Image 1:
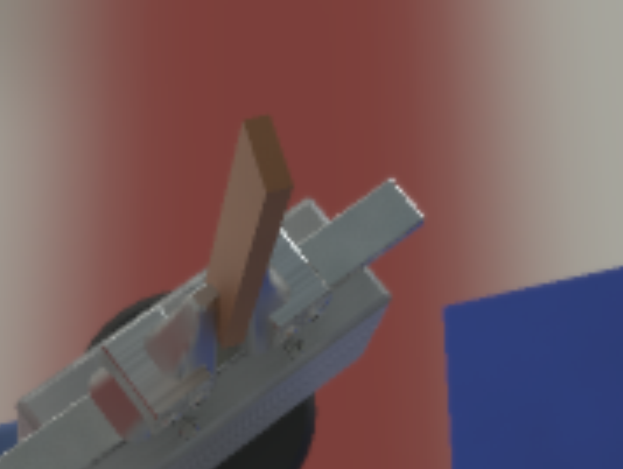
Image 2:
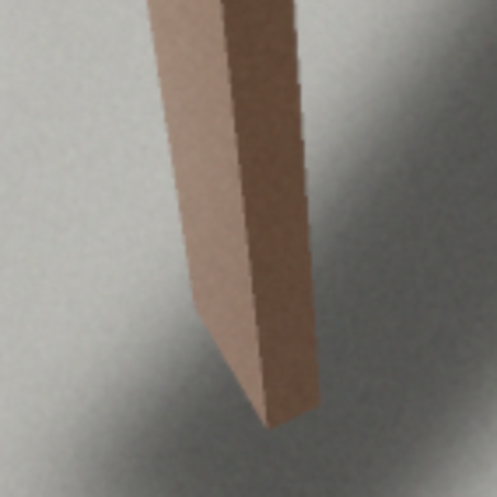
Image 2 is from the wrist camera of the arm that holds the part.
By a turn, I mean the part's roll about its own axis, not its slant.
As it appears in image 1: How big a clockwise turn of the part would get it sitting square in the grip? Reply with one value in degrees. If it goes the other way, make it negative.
-21
